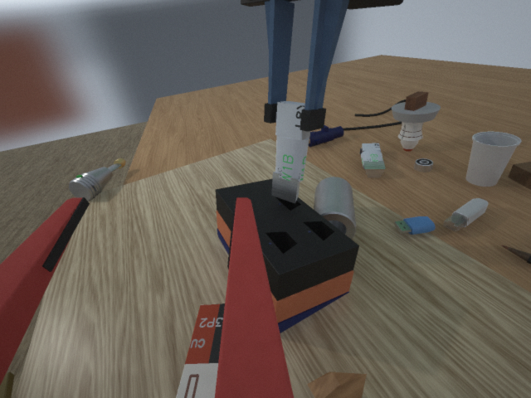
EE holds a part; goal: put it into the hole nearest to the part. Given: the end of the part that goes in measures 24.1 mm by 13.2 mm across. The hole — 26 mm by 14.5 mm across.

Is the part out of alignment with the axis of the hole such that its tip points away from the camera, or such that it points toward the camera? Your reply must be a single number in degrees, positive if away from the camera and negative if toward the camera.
-2
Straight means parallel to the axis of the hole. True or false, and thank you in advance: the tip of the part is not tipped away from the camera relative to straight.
True
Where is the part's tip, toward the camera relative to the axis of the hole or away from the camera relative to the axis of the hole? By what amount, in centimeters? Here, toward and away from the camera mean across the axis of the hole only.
Toward, 0.2 cm
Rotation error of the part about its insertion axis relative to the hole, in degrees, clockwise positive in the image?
-27
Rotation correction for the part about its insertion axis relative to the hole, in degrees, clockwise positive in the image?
+27
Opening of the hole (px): (289, 202)
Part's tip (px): (287, 196)
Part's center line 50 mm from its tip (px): (292, 140)
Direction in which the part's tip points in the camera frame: [-0.04, 0.89, 0.45]
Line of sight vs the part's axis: 64°
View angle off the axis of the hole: 61°
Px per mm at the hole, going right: 1.1
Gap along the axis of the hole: 0.6 cm
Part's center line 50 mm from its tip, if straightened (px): (291, 140)
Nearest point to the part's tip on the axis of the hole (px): (290, 196)
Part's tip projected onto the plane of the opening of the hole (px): (286, 202)
